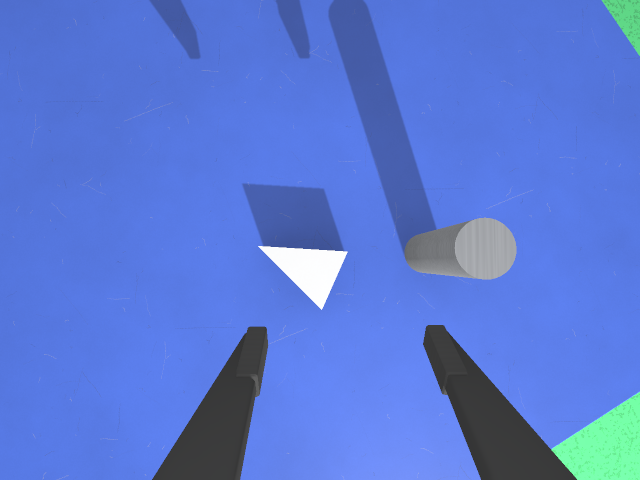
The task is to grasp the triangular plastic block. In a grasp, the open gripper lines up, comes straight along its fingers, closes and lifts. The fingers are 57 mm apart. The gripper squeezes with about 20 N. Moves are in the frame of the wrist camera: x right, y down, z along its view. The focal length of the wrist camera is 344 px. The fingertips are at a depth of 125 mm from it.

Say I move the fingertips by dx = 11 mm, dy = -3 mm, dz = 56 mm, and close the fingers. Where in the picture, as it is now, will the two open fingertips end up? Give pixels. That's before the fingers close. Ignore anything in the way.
(305, 300) and (413, 299)

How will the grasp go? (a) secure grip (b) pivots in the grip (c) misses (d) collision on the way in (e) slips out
c

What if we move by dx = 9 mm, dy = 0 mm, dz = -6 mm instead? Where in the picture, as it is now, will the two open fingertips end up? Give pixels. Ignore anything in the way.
(290, 341) and (454, 339)
